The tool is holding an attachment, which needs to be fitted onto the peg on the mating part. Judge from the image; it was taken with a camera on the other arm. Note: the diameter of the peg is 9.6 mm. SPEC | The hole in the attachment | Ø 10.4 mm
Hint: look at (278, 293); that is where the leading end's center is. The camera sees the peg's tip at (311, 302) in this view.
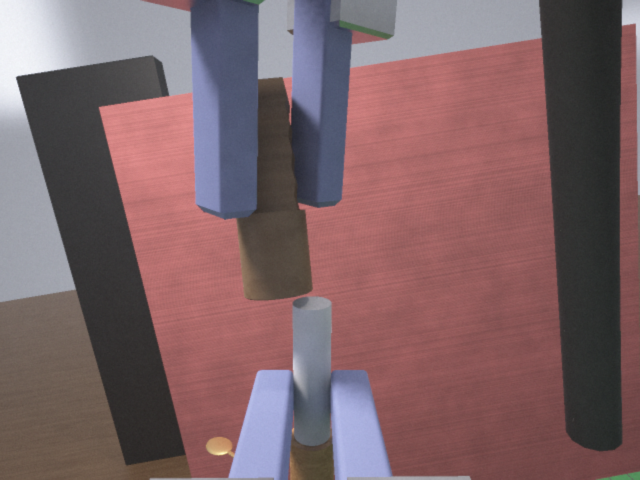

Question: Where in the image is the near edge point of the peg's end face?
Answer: (312, 310)

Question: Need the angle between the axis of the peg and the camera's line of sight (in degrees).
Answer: 69 degrees

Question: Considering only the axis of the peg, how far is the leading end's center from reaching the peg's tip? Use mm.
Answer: 1.7 mm

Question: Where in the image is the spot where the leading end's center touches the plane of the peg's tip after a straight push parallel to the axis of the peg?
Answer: (279, 299)

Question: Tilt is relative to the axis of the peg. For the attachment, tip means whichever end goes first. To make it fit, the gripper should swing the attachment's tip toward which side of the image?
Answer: Left

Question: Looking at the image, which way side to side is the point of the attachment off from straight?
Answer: Right

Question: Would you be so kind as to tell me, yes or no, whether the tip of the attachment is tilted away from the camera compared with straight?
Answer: No

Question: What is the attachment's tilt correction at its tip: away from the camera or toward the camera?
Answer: The tip needs 10° away from the camera.

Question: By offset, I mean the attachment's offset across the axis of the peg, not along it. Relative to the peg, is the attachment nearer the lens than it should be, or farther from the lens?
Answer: Farther

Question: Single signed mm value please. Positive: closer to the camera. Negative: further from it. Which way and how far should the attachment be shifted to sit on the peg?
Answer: 2.7
